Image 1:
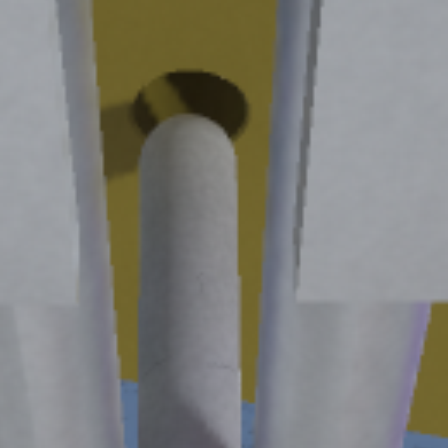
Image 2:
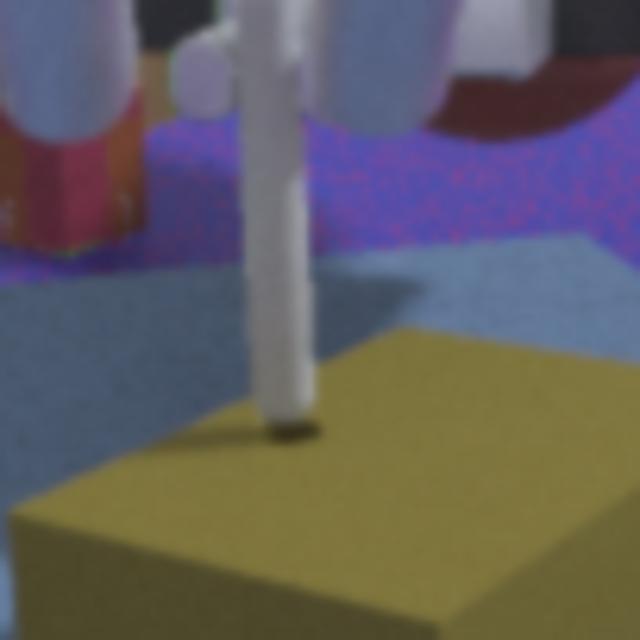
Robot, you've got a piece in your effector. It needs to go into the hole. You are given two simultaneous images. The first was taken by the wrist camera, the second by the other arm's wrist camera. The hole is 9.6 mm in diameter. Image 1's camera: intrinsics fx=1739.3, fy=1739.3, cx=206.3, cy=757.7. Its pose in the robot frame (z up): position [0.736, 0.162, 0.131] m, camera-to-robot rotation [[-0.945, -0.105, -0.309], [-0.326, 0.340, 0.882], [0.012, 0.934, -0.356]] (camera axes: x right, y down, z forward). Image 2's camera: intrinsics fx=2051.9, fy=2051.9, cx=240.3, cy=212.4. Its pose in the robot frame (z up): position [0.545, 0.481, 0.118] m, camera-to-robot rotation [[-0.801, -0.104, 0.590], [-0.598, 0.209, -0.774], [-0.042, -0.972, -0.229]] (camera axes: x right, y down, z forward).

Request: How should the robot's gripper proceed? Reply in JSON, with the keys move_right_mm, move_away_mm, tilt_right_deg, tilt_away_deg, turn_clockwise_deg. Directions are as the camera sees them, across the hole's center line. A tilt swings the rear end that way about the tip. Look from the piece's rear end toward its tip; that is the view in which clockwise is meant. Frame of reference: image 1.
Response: {"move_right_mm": 0.2, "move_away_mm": -0.1, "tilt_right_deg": 0, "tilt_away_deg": 0, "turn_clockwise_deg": 0}
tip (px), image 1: (187, 127)
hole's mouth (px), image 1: (189, 114)
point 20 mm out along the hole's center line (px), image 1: (191, 313)
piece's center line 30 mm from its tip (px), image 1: (189, 435)
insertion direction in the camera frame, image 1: [-0.01, -0.93, 0.36]
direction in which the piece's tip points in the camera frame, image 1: [-0.01, -0.93, 0.36]
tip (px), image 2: (283, 422)
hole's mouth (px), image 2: (285, 431)
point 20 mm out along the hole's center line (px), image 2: (279, 285)
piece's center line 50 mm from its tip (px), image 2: (267, 47)
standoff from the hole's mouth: 0.0013 m
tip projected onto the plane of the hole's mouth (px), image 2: (284, 431)
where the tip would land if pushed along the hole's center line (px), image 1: (187, 114)
